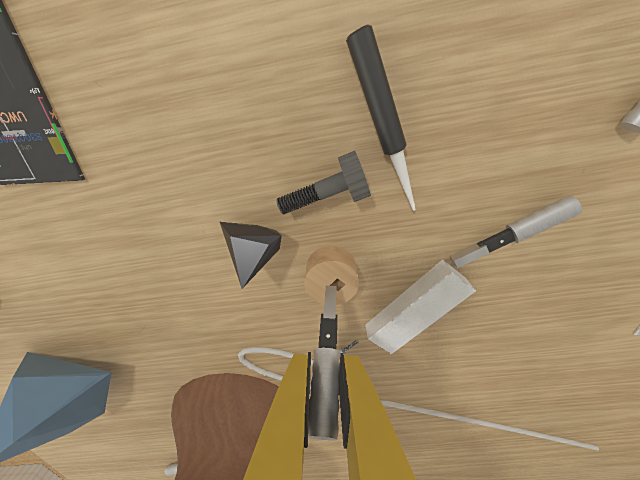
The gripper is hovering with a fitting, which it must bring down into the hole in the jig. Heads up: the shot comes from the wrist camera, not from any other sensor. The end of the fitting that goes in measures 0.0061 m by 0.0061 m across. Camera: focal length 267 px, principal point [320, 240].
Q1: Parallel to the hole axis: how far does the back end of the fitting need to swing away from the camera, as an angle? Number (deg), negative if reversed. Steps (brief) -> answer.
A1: If it were straight, the fitting would be seen about 38° from end-on
It's seen about 58° from end-on
Its back end leans 58 - 38 = 20° further from the camera, so its leading end points nearer to the camera
So: -20
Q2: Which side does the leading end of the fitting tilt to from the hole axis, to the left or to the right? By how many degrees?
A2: 5 degrees right
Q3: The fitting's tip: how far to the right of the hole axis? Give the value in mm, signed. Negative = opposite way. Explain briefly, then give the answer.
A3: Leading end at [330, 288], hole at [337, 284]
Gap along the axis ≈ 7.8 mm
Pushed straight in, it lands at [330, 280]
Its miss has a component of 6.9 px to the left
Scale that way ≈ 1.68 px/mm
Offset = 6.9 / 1.68 = 4.1 mm
So: -4.1
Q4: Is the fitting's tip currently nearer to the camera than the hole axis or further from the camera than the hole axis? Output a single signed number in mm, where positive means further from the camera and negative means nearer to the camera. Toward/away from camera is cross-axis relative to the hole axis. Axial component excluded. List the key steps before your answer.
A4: Leading end at [330, 288], hole at [337, 284]
Gap along the axis ≈ 7.8 mm
Pushed straight in, it lands at [330, 280]
Its miss has a component of 4.7 px nearer to the camera
Scale that way ≈ 1.36 px/mm
Offset = 4.7 / 1.36 = 3.5 mm
So: -3.5
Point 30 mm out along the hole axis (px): [340, 321]
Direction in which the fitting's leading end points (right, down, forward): [0.08, -0.74, 0.67]
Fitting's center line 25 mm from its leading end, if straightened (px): [331, 320]
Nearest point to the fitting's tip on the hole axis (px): [338, 293]
